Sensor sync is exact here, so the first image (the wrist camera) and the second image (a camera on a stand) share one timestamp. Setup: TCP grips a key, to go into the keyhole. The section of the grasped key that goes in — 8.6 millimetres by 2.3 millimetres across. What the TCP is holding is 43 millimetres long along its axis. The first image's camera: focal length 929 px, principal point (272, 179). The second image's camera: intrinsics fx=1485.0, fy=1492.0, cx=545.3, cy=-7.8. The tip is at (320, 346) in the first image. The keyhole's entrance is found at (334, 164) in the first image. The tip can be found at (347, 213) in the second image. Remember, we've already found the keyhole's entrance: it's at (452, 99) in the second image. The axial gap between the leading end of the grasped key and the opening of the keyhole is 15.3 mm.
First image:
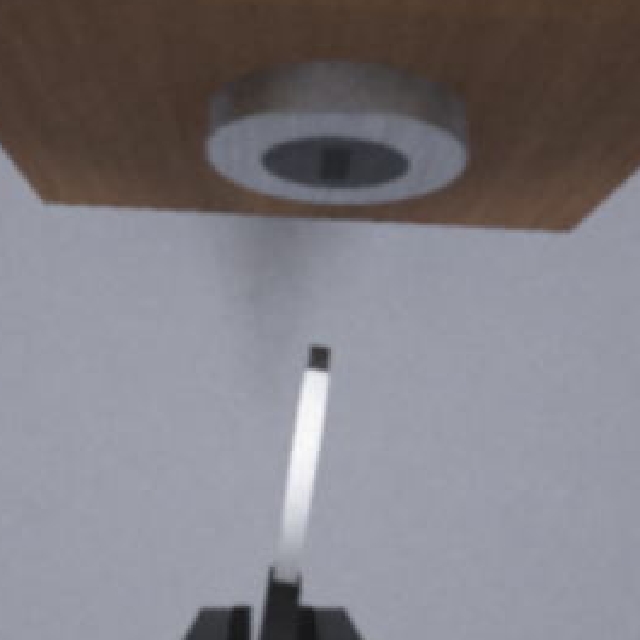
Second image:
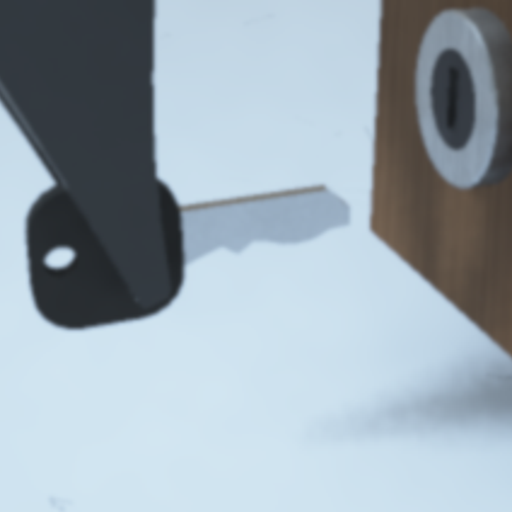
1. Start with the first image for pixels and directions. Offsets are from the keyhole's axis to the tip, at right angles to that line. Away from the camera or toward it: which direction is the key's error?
Away from the camera.

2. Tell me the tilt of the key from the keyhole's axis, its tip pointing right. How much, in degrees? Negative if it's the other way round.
7

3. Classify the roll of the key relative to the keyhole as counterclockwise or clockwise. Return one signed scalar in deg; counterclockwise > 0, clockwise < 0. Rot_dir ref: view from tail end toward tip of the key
0

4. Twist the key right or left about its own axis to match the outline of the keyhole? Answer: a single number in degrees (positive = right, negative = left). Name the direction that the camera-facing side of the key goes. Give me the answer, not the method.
0

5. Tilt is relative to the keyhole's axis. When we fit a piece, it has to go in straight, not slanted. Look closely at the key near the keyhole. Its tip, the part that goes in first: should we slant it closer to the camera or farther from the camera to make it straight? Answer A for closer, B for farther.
B
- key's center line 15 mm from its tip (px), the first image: (298, 491)
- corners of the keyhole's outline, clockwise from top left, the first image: (322, 146), (353, 148), (346, 180), (318, 179)
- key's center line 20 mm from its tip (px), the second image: (204, 235)
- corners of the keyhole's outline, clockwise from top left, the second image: (450, 65), (459, 70), (455, 133), (446, 127)
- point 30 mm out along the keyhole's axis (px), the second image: (250, 117)
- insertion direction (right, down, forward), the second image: [0.87, -0.04, 0.50]
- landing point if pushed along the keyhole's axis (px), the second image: (446, 200)
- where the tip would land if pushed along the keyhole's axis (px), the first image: (325, 211)

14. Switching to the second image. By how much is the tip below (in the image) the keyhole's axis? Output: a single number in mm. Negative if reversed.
14.3

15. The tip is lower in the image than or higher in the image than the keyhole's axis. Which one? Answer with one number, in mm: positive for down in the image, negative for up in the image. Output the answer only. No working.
14.3

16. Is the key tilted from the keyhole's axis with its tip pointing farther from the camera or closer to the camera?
closer

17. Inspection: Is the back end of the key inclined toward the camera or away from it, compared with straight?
The back end is inclined 7° away from the camera.
